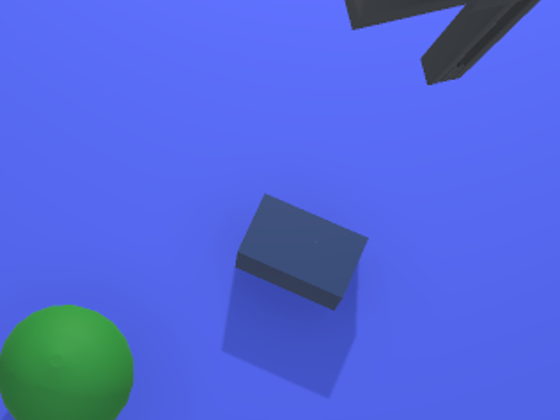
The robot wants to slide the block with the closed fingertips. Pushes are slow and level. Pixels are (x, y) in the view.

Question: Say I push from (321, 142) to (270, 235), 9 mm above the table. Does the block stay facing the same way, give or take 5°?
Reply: No
